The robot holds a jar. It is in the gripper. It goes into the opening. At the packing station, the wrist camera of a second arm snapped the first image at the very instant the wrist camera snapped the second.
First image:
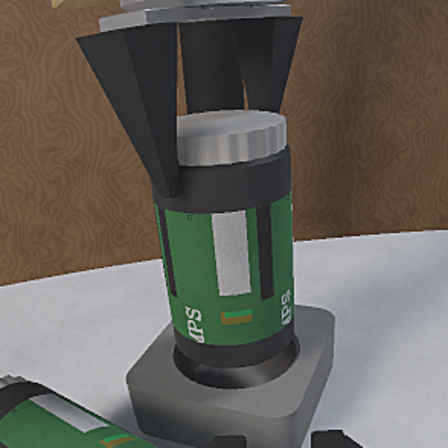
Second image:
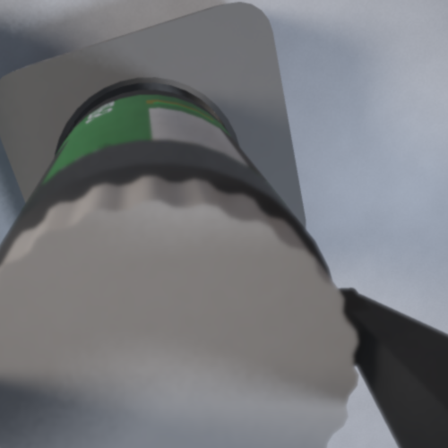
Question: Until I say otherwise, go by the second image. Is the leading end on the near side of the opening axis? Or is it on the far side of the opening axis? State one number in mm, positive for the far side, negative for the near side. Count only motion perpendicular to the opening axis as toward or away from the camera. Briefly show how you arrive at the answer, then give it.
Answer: The second image: leading end at (147, 182), opening at (147, 175)
The first image: leading end at (234, 334), opening at (236, 348)
Let g be the gap along the axis, d the offset away from the second image's camera, and s the offset to the right in the second image
s ≈ 0.0 mm
In the second image it looks 2.4 mm out along the axis: 0.27 g + 0.96 d = 2.4
In the first image it looks 7.6 mm out along the axis: 0.81 g - 0.34 d + 0.47 s = 7.6
Solving: g = 9.3 mm, d = -0.1 mm
So: -0.1
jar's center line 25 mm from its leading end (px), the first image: (231, 293)
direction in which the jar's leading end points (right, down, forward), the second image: [0.02, -0.38, 0.92]
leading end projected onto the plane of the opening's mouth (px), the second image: (147, 175)
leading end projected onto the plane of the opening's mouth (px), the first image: (236, 348)
